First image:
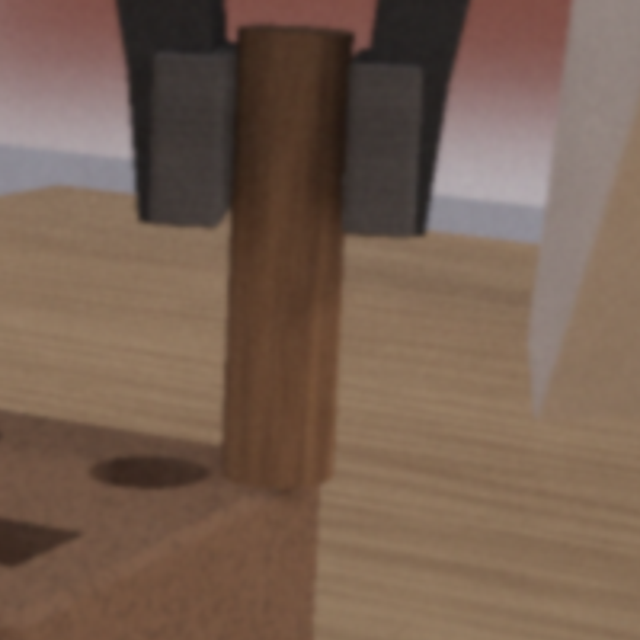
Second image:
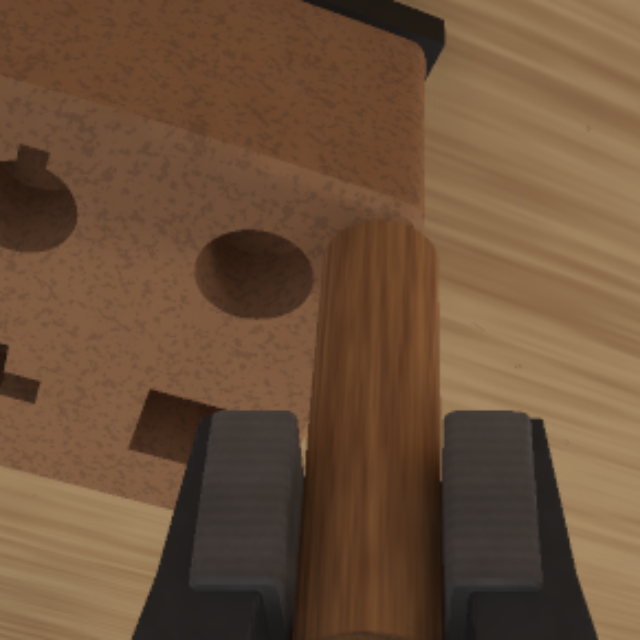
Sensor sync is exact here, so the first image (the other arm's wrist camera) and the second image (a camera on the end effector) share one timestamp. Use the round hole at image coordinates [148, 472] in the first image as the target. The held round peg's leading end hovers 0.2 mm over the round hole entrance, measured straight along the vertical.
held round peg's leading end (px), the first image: (277, 473)
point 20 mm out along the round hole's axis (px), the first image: (153, 321)
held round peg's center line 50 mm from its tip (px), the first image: (293, 93)
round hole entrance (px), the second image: (253, 276)
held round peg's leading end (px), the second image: (380, 264)
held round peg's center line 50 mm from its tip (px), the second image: (369, 598)
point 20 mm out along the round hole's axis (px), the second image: (236, 389)
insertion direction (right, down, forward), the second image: [-0.02, -0.80, 0.60]
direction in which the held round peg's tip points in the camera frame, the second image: [-0.02, -0.80, 0.60]
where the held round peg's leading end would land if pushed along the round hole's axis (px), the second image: (380, 264)
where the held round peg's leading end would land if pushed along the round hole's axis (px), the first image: (277, 474)

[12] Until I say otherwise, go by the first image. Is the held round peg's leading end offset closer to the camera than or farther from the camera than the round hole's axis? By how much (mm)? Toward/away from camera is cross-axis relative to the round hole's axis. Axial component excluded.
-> farther, 0.5 mm

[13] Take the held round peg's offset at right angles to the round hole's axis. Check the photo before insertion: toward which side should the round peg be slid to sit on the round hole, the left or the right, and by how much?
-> The left, 16.7 mm

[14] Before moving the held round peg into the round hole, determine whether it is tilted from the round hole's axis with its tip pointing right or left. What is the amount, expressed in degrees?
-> 0°
